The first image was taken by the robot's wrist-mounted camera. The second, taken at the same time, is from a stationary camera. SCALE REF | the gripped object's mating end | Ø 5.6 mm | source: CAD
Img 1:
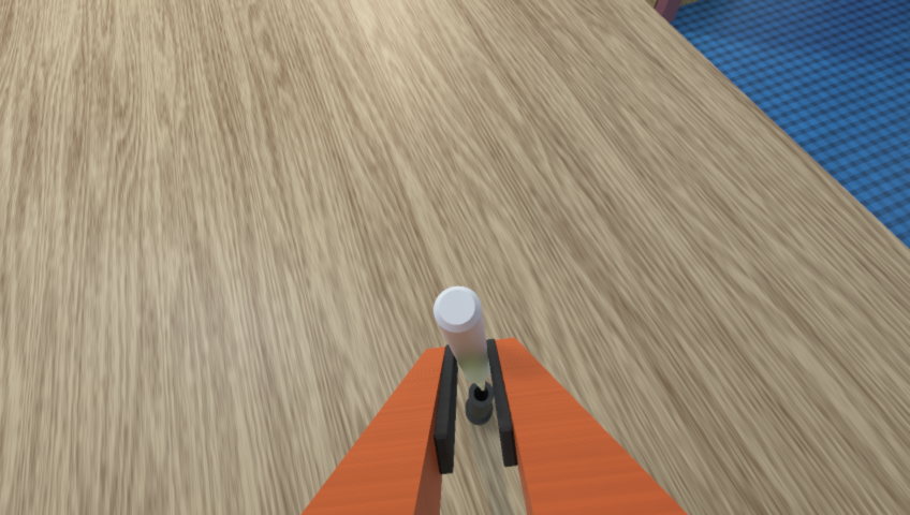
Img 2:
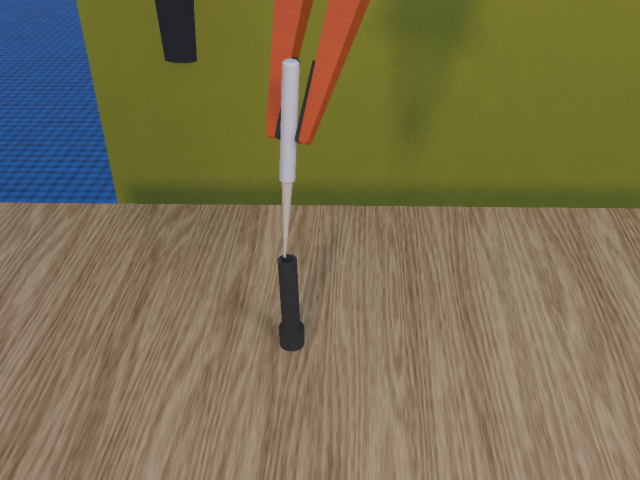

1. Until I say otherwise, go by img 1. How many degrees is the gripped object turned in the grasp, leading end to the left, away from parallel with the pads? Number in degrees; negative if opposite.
0.0
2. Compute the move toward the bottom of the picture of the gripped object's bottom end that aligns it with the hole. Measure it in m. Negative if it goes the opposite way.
0.0013
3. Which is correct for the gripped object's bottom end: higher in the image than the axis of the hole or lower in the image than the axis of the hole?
higher
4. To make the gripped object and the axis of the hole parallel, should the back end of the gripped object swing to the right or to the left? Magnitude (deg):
3.8° right
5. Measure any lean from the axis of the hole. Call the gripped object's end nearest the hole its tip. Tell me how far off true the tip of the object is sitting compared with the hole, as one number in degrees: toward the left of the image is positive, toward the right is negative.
-3.8°
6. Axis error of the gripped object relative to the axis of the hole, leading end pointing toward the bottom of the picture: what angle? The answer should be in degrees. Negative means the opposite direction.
-2.2
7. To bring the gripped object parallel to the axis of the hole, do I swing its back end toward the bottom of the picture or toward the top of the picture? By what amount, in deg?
2.2° up
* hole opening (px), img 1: (481, 393)
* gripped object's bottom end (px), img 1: (482, 389)
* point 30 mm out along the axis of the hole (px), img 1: (483, 379)
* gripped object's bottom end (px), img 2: (284, 256)
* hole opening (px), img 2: (287, 259)
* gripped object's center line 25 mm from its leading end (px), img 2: (286, 216)
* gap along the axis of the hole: 0.0022 m
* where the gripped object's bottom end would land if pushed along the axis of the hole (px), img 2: (285, 260)
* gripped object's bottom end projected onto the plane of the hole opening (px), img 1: (482, 390)
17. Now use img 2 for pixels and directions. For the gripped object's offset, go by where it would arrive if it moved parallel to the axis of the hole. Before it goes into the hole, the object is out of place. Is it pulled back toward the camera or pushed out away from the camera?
Pulled back
